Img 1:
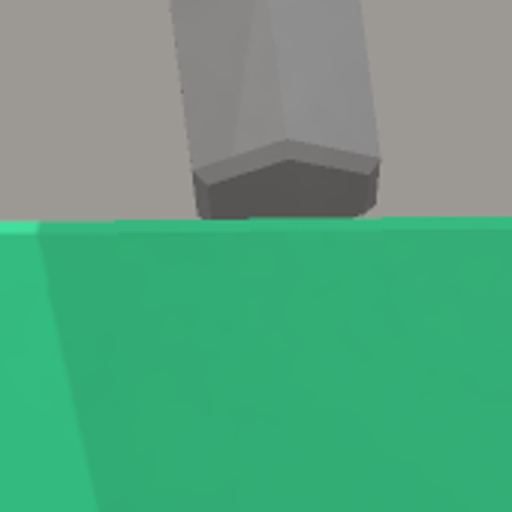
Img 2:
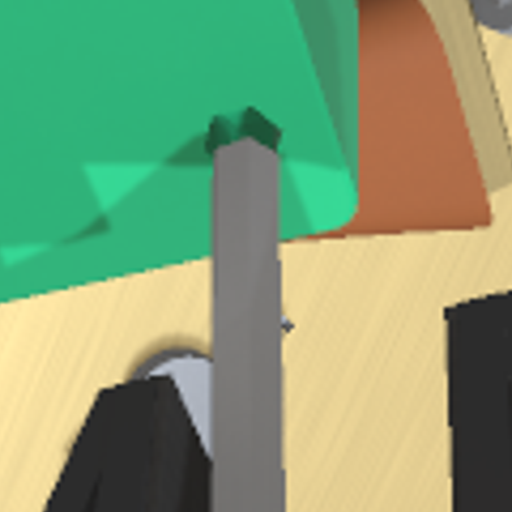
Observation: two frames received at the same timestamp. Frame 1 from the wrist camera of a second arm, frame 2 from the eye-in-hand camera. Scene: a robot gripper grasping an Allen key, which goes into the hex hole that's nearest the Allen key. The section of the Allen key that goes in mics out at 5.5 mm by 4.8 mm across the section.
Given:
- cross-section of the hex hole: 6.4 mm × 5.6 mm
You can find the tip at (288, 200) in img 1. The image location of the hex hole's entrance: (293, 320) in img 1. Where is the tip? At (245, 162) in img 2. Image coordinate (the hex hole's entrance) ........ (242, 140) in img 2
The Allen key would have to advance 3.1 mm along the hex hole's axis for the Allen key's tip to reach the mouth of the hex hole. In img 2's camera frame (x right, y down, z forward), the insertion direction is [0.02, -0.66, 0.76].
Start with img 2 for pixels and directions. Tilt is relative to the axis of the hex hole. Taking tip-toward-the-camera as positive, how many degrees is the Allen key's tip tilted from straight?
6 degrees
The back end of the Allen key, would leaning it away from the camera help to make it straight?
No
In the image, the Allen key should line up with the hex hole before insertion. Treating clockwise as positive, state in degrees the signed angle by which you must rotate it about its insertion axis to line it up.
+8°
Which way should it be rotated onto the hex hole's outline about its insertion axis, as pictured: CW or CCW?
CW
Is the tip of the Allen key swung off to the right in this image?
No.
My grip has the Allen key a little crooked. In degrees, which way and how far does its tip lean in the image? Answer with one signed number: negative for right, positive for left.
3°
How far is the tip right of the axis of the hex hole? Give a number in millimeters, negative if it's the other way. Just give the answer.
+0.3
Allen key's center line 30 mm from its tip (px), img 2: (247, 450)
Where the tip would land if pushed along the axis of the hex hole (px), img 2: (246, 139)
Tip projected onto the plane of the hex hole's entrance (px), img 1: (290, 317)
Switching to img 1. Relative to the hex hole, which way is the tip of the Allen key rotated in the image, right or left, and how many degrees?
Right, 7 degrees
